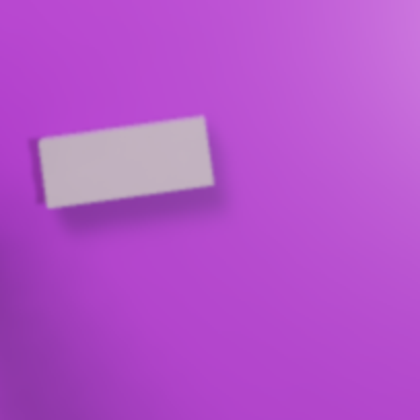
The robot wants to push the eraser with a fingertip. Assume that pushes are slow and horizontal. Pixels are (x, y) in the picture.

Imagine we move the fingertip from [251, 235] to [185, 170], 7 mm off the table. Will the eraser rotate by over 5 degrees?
Yes
